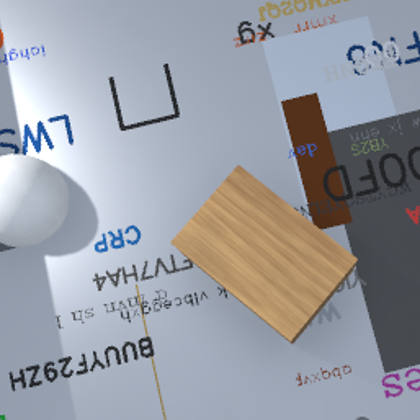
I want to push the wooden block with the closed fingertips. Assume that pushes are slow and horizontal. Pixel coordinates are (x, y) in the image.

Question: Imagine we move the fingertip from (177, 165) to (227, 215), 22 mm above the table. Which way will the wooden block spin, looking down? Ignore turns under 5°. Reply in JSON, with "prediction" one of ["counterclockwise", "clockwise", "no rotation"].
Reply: {"prediction": "no rotation"}
